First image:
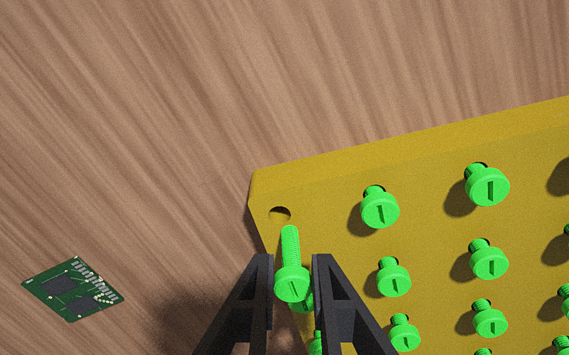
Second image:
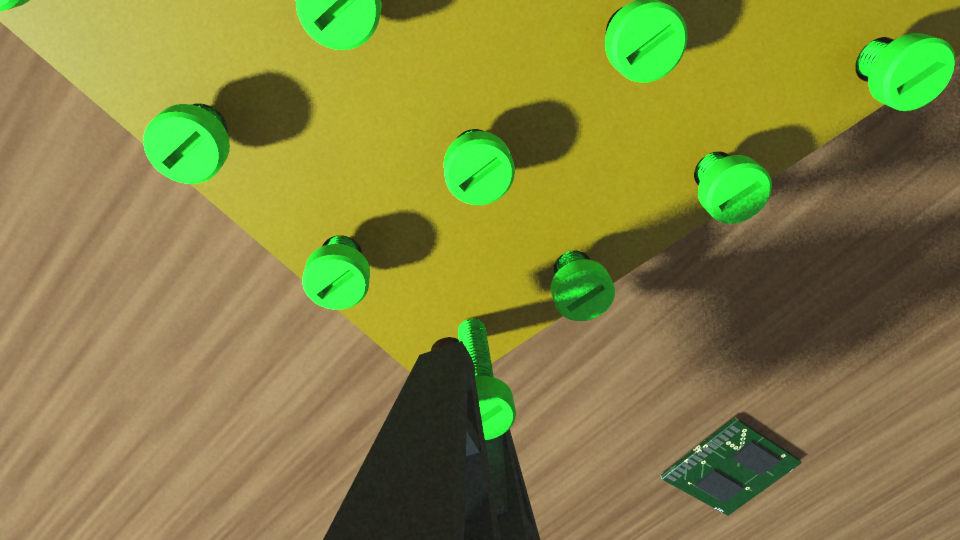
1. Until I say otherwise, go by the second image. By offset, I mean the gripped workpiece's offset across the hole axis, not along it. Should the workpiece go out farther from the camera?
Yes

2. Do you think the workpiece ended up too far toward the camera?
Yes

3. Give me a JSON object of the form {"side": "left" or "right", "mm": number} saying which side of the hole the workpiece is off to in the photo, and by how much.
{"side": "right", "mm": 5.4}

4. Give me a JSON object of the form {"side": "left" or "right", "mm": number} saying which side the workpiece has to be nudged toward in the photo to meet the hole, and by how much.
{"side": "left", "mm": 5.4}

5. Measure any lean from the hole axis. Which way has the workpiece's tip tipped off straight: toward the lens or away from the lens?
Away from the lens, by 2°.

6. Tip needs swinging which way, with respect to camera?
Toward the camera.
